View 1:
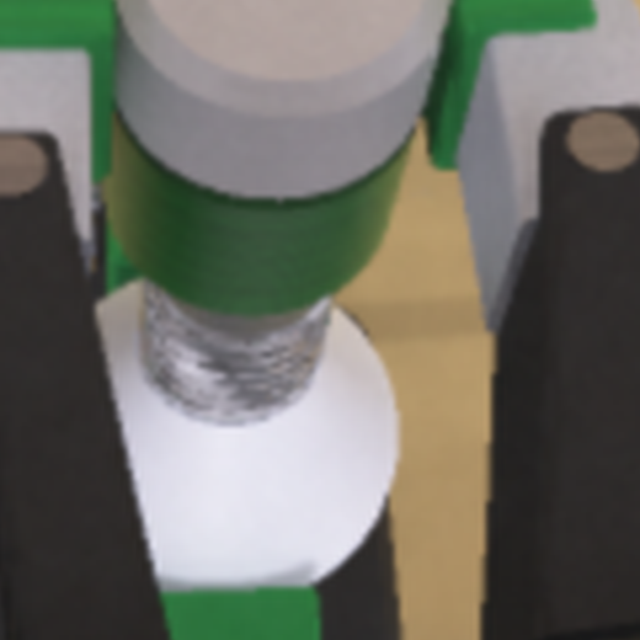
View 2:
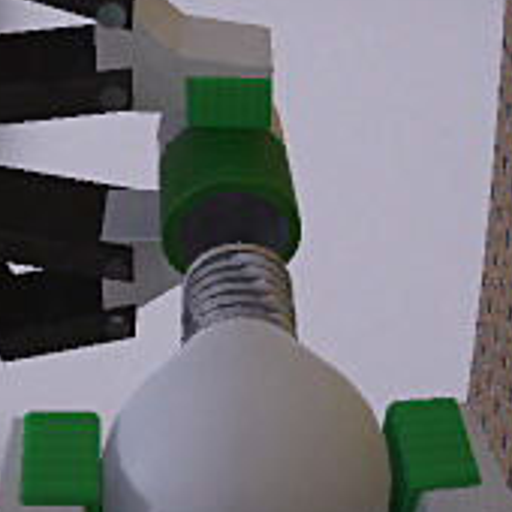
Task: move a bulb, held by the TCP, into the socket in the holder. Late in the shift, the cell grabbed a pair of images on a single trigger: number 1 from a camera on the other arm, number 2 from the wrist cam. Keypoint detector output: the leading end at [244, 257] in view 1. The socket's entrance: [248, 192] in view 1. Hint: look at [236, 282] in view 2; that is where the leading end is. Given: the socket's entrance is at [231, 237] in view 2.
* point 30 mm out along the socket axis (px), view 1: [223, 344]
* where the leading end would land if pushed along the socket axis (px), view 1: [255, 193]
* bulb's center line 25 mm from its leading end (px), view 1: [222, 382]
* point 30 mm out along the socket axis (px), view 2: [246, 370]

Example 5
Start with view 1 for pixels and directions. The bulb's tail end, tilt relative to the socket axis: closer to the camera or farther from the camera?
closer

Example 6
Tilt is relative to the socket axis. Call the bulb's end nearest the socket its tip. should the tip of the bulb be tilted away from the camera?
no
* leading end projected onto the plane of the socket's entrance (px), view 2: [231, 234]
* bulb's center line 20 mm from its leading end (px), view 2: [241, 377]

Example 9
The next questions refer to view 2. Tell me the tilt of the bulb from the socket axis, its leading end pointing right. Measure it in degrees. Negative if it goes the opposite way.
2

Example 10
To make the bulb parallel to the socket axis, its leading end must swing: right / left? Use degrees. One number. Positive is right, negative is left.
-2
